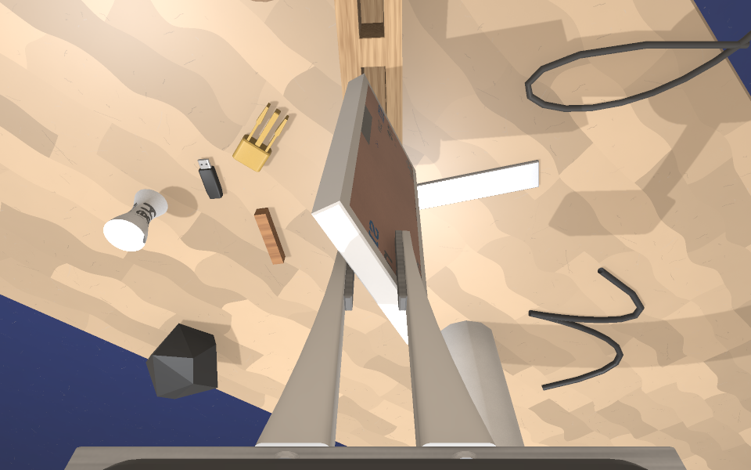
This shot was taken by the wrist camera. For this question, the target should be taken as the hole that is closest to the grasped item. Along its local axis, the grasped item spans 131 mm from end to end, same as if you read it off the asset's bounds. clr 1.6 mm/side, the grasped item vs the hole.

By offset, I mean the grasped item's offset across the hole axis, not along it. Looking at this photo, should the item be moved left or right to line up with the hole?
It should be moved left.

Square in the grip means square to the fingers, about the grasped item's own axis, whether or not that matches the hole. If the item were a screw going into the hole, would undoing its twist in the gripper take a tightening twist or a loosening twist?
It would take a tightening twist of 28 degrees.

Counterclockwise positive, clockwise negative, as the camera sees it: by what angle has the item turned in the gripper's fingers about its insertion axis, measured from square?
28°

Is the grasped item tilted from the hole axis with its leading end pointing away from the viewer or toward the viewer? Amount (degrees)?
0°

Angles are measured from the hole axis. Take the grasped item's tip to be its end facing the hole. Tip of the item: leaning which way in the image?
Right

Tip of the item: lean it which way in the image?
Left

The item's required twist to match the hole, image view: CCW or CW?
CW
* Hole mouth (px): x=375, y=128
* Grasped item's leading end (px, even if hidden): x=384, y=128
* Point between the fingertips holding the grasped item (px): x=375, y=236
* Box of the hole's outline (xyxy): [361, 66, 388, 180]
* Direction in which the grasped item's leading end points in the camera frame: [0.03, -0.59, 0.81]
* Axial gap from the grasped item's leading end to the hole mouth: 2 mm
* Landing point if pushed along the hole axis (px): x=384, y=127
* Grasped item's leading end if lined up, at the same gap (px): x=375, y=129
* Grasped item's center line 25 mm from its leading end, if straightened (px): x=384, y=147
